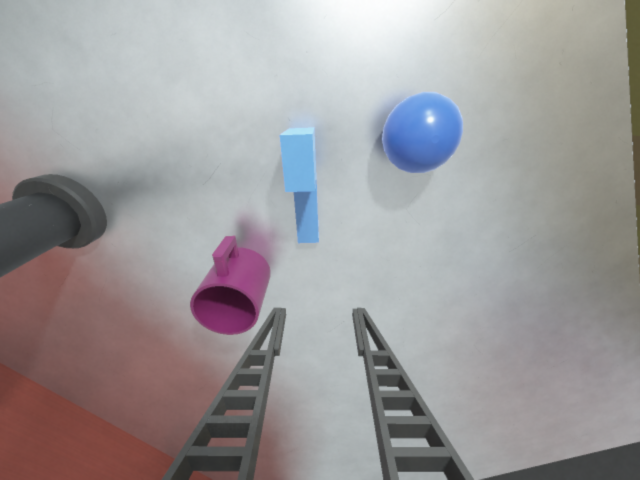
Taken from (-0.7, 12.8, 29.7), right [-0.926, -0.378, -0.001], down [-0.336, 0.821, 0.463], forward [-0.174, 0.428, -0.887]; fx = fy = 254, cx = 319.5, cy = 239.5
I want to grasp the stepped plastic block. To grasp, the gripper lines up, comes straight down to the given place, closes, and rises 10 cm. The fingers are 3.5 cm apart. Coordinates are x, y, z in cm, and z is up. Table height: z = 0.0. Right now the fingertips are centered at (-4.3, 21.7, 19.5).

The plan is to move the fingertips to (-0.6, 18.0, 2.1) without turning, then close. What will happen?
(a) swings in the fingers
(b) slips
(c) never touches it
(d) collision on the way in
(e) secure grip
e

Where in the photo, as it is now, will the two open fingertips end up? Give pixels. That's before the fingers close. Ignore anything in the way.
(284, 159) and (317, 159)

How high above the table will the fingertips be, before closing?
2.1 cm
